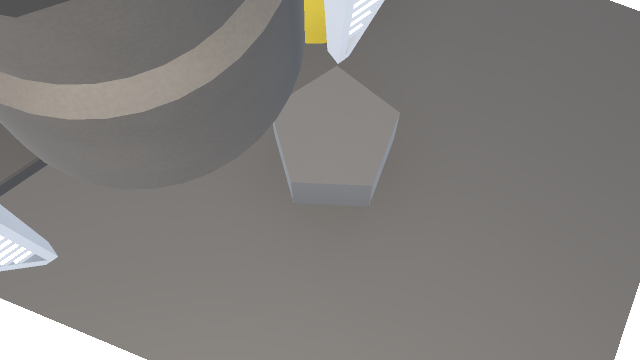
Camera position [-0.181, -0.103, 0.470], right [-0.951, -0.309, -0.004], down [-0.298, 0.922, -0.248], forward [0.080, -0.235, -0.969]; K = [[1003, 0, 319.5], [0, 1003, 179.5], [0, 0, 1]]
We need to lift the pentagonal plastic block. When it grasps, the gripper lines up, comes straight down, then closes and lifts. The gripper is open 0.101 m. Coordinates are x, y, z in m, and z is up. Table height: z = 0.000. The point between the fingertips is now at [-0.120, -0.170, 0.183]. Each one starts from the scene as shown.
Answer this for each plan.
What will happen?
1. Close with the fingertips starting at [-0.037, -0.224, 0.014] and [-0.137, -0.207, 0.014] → A finger hits the pentagonal plastic block on the way in.
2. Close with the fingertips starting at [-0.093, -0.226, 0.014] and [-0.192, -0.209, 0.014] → It's held firmly, and lifts cleanly.
